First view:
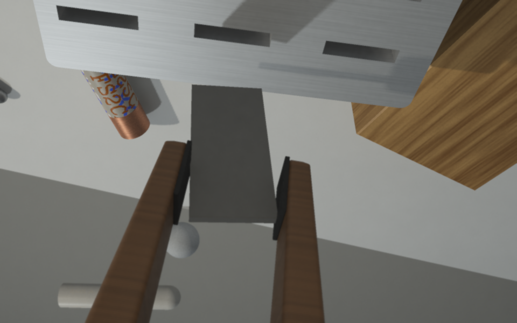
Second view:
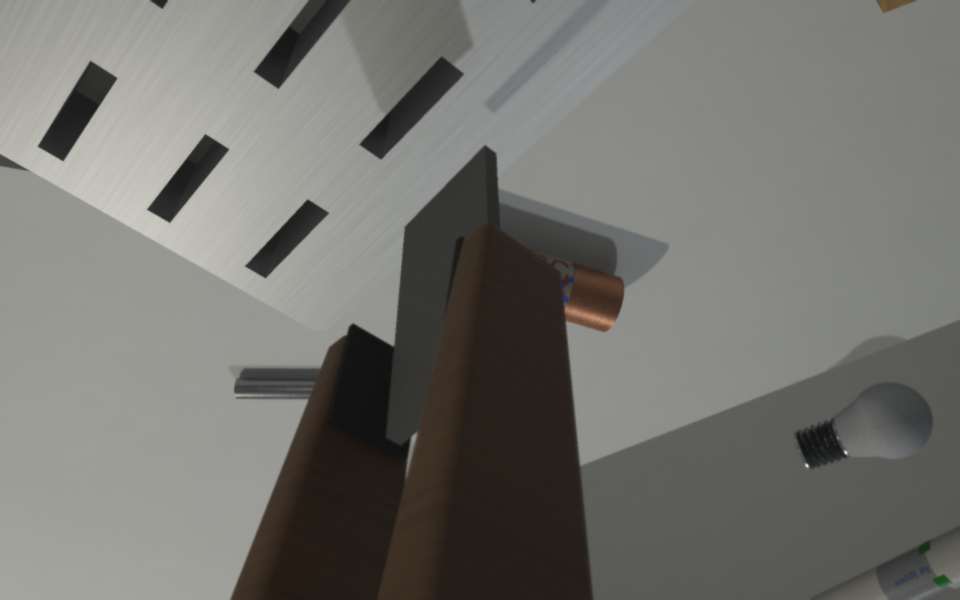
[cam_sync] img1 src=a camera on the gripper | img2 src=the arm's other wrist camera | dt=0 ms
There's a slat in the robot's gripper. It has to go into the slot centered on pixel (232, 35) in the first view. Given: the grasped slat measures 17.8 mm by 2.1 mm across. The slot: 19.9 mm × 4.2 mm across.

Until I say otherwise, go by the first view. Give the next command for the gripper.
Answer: Tilt the slat's back end 5° left, pivoting on its tip. Move the slat 9 mm toward the camera. Then push it straight in.
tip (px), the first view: (226, 89)
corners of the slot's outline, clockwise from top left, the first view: (194, 23), (272, 33), (269, 47), (193, 37)
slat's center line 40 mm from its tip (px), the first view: (233, 218)
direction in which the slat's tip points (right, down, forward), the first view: [-0.08, -0.75, 0.66]
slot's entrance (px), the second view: (409, 110)
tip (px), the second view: (449, 190)
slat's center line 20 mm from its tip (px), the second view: (446, 279)
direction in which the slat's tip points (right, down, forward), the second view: [-0.01, -0.65, 0.76]
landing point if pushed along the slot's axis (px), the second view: (454, 144)
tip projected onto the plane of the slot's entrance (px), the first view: (229, 62)

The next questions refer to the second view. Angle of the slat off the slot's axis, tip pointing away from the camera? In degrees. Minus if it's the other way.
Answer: 5

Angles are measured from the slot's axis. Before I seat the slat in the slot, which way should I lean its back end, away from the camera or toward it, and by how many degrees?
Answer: Away from the camera, by 5 degrees.

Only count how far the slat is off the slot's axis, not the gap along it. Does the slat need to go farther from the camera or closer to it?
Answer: Closer to the camera, by 5 mm.

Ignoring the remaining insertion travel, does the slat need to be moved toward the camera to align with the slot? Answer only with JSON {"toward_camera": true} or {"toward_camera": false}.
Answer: {"toward_camera": true}
